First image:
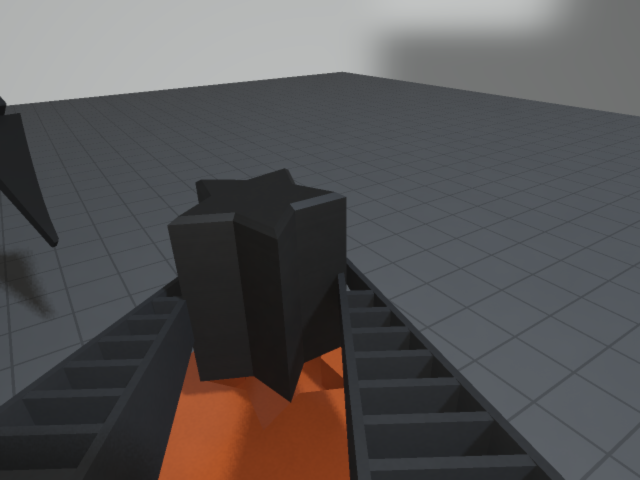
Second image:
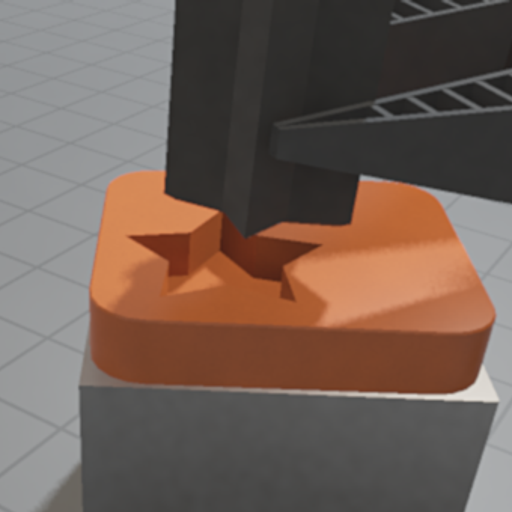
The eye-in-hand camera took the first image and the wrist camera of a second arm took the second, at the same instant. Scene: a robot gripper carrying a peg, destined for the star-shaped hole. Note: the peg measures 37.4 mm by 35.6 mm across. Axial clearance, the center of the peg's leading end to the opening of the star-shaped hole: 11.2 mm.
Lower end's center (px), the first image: [271, 350]
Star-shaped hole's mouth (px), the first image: [278, 365]
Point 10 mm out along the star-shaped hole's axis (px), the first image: [276, 337]
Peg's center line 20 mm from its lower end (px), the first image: [264, 286]
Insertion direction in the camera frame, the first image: [0.02, 0.89, 0.45]
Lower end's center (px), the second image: [260, 202]
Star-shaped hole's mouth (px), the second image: [225, 255]
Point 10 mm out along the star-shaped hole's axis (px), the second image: [229, 210]
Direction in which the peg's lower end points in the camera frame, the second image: [-0.08, 0.79, 0.60]
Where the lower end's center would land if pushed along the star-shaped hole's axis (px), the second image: [255, 252]
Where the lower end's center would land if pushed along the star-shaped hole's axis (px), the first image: [274, 382]
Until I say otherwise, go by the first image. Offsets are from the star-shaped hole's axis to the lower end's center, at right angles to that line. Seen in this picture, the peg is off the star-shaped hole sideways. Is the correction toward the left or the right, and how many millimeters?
Toward the right, 1.7 mm
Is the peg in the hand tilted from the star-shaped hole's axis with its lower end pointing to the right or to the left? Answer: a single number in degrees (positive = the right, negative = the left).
1
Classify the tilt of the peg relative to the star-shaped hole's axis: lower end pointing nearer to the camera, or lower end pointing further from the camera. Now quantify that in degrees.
Further, 1°
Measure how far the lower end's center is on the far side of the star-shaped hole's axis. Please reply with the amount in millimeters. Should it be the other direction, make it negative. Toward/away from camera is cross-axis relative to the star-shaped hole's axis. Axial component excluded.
-6.3
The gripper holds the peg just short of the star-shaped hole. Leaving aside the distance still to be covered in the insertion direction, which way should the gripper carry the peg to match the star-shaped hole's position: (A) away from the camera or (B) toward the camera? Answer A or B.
A
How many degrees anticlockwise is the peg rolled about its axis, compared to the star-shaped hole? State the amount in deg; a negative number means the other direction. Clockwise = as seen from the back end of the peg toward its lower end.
23
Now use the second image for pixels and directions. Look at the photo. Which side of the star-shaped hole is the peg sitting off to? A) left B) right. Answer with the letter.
B
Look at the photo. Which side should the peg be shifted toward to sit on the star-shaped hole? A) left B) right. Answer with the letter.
A
